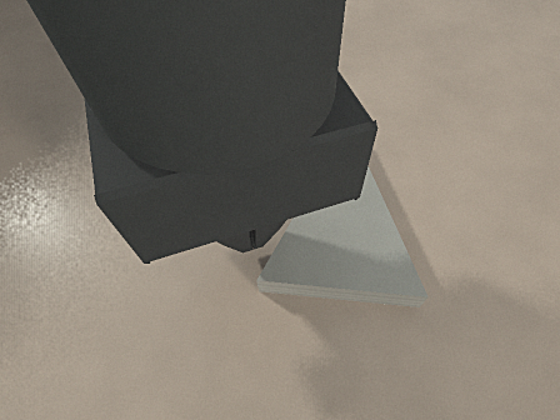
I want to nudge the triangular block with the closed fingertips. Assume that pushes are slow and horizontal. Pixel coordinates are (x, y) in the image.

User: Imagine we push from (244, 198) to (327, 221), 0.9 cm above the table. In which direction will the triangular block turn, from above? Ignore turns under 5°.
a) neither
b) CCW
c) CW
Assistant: a
